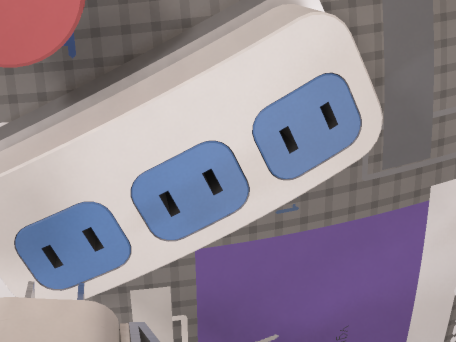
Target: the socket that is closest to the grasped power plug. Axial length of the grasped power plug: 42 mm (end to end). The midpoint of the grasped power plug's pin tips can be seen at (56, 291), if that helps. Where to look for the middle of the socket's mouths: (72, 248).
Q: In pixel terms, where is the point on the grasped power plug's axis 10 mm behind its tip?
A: (53, 314)

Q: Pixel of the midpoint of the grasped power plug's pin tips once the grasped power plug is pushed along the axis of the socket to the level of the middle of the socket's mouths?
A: (60, 264)

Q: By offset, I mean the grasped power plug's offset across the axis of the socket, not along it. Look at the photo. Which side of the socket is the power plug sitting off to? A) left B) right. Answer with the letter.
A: A

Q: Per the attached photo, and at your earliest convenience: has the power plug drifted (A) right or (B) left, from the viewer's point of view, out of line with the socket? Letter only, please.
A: B

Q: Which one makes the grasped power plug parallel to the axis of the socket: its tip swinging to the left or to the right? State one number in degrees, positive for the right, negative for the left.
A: 0

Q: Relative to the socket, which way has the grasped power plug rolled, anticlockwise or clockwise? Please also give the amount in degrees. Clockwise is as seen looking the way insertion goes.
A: 28° clockwise

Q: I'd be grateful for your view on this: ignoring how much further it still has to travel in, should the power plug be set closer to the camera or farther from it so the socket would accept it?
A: closer

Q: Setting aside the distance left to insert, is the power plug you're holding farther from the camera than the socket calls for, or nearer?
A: Farther

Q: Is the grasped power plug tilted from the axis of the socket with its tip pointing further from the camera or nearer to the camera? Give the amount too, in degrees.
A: 1° nearer

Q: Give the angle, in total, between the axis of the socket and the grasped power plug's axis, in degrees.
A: 1
